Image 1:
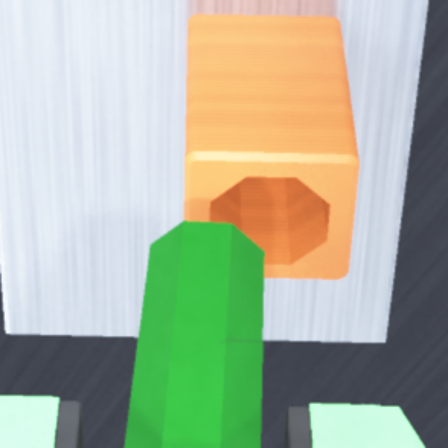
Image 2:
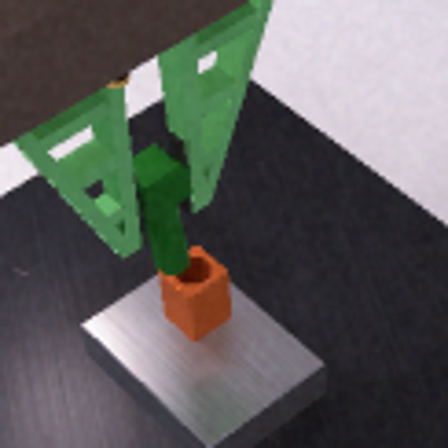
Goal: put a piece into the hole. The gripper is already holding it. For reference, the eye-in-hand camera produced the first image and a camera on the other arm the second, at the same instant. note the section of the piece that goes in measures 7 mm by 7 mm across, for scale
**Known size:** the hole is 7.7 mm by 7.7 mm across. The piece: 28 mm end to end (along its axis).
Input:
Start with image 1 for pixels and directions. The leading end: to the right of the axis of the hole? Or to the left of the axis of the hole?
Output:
Left

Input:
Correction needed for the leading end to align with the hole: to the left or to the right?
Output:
Right

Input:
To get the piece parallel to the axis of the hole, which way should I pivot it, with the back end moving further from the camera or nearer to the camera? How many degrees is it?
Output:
3.7° further

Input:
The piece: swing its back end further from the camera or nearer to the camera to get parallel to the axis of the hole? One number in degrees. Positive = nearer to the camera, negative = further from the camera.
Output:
-3.7

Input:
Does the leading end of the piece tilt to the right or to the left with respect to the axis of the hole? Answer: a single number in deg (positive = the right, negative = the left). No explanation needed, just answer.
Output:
+2.8

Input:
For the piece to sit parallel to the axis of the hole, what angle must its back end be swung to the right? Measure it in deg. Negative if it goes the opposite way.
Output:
+2.8

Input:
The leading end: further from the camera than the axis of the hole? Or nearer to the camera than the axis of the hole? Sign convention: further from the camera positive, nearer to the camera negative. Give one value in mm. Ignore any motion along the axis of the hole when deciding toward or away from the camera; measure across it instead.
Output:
-1

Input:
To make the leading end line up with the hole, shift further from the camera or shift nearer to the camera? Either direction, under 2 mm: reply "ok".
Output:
ok
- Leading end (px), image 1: x=206, y=266
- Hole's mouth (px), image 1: x=269, y=221
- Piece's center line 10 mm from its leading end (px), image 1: x=197, y=394
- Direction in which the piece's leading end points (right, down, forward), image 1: [0.08, -0.47, 0.88]
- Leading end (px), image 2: x=172, y=262
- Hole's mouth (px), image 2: x=193, y=270
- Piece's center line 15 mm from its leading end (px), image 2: x=160, y=212
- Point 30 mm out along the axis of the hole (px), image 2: x=181, y=170
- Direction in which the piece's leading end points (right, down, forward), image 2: [0.13, 0.66, 0.74]
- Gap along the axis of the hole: 5 mm
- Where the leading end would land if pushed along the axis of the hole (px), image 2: x=175, y=277
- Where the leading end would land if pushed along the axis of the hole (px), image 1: x=206, y=208

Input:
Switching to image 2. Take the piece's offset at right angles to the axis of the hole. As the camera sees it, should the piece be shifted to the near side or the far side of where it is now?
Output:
the far side

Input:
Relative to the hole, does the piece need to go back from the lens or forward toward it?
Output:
Back from the lens, 1 mm.

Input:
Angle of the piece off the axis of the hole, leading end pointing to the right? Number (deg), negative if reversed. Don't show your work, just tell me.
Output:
+4.5
